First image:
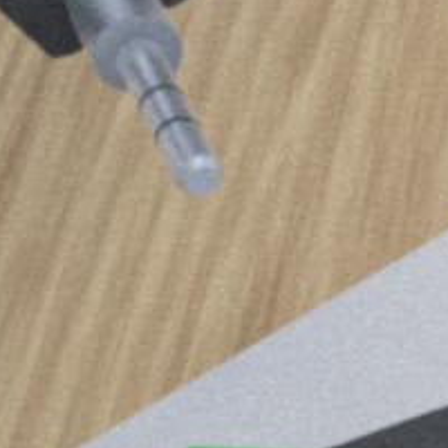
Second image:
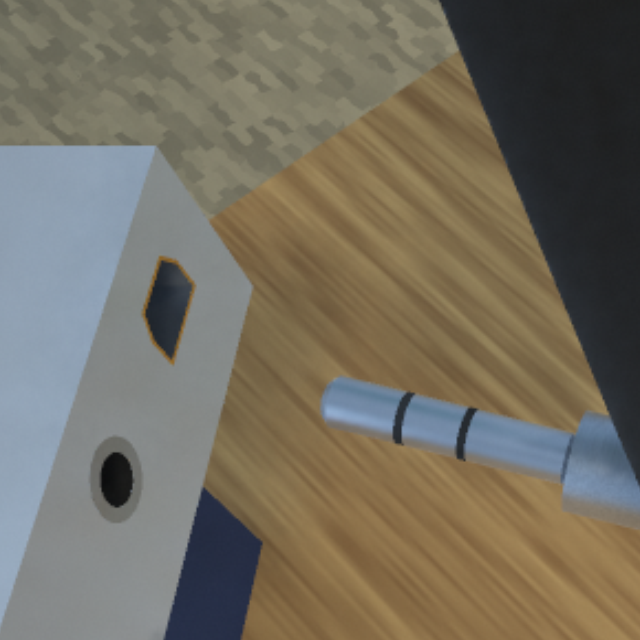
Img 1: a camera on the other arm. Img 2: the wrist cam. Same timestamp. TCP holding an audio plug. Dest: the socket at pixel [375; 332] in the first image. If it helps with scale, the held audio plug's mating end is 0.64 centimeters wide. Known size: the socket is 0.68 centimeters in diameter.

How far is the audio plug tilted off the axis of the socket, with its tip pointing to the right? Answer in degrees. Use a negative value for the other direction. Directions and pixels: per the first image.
-9
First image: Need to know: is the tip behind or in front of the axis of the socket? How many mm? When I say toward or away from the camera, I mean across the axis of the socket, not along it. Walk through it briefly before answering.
The first image: tip at [201, 180], socket at [375, 332]
The second image: tip at [328, 399], socket at [116, 479]
Let g be the gap along the axis, d the offset away from the first image's camera, and s the offset to the right in the first image
s ≈ -4.2 mm
In the first image it looks 29.1 mm out along the axis: 0.85 g - 0.53 d - 0.01 s = 29.1
In the second image it looks 21.7 mm out along the axis: 0.85 g + 0.39 d - 0.34 s = 21.7
Solving: g = 28.2 mm, d = -9.6 mm
So: 9.6 mm in front
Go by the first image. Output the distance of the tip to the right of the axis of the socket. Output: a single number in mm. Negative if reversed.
-4.2
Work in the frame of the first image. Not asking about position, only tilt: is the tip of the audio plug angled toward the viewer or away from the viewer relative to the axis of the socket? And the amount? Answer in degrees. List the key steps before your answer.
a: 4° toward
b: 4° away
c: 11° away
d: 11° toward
Tip at [201, 180]
30 mm back along its center line: [137, 54]
If it were straight, that would be at [87, 47]
The difference has a component of 31.6 px away from the viewer
At about 5.68 px/mm, that's 31.6 / 5.68 = 5.6 mm
Its back end leans asin(5.6 / 30) = 11° that way, so its tip points toward the viewer
So: d
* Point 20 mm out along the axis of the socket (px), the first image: [291, 235]
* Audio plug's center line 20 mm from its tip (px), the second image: [493, 440]
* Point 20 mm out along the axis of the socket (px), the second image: [277, 480]
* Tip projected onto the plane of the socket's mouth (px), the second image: [92, 398]
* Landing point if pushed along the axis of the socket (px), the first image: [321, 321]
